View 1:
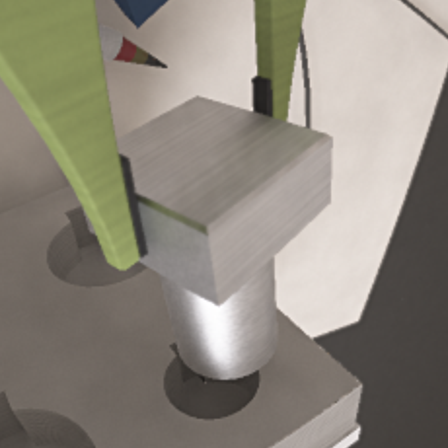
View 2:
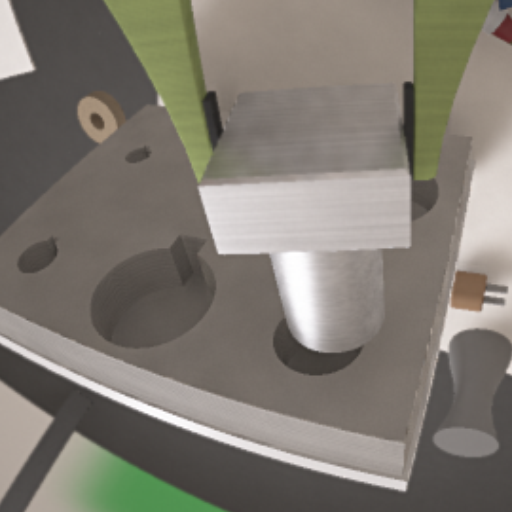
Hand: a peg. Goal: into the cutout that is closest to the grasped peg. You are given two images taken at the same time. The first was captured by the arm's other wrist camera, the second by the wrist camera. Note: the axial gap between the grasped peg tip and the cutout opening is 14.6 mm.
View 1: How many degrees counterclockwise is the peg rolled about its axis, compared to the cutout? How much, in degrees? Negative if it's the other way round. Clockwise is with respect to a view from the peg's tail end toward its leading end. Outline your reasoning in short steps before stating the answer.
Across its leading end, its midline runs from [196, 370] to [256, 311]
Matched to the cutout, that would run from [187, 362] to [265, 318]
So it's rolled about 16° counterclockwise
So: 16
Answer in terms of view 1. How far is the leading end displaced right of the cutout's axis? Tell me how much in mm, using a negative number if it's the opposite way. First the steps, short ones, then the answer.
Leading end at [227, 340], cutout at [211, 378]
Gap along the axis ≈ 14.6 mm
Pushed straight in, it lands at [230, 368]
Its miss has a component of 20.9 px right
Scale that way ≈ 3.08 px/mm
Offset = 20.9 / 3.08 = 6.8 mm
So: 6.8
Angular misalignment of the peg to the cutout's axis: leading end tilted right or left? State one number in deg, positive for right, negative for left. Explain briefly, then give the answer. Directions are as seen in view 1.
Leading end at [227, 340]
50 mm back along its center line: [208, 209]
If it were straight, that would be at [212, 207]
The difference has a component of 3.9 px left
At about 4.08 px/mm, that's 3.9 / 4.08 = 1.0 mm
Its tail end leans asin(1.0 / 50) = 1° that way, so its leading end points right
So: 1
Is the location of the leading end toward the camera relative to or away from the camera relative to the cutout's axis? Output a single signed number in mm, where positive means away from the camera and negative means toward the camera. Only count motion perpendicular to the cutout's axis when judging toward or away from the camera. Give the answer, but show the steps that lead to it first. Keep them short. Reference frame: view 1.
View 1: leading end at [227, 340], cutout at [211, 378]
View 2: leading end at [335, 314], cutout at [318, 337]
Let g be the gap along the axis, d the offset away from view 1's camera, and s the offset to the right in view 1
s ≈ 6.8 mm
In view 1 it looks 11.0 mm out along the axis: 0.59 g + 0.8 d - 0.03 s = 11.0
In view 2 it looks 6.5 mm across the axis (right is positive): 0.8 d + 0.6 s = 6.5
Solving: g = 14.9 mm, d = 3.0 mm
So: 3.0
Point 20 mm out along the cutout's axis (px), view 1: [204, 339]
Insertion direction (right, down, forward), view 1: [0.02, 0.82, 0.57]
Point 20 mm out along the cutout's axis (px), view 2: [312, 298]
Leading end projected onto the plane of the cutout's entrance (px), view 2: [339, 342]
